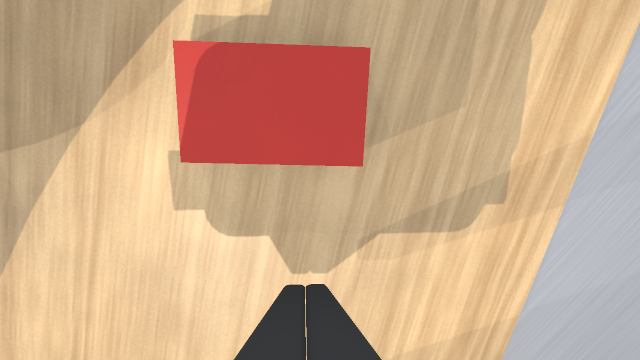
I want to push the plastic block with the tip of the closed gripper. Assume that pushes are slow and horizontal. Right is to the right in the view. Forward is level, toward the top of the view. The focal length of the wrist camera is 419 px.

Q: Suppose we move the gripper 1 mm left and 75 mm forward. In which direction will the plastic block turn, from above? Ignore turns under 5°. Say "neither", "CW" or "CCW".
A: CCW
